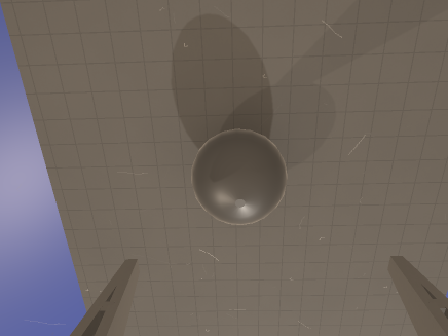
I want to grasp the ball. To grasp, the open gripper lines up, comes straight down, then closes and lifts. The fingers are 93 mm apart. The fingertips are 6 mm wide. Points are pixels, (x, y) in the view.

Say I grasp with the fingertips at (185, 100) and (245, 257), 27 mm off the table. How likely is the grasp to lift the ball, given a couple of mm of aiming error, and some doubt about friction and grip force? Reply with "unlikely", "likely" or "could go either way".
could go either way
